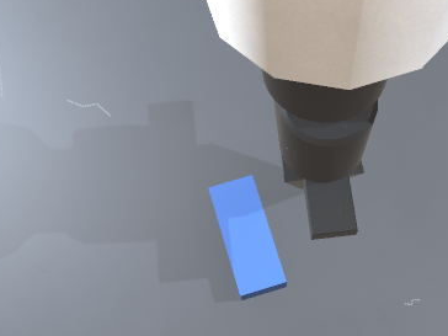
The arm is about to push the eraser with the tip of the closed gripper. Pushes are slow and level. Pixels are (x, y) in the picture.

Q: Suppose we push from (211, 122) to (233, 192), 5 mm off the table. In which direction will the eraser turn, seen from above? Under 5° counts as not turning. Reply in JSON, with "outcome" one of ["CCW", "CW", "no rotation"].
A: {"outcome": "no rotation"}
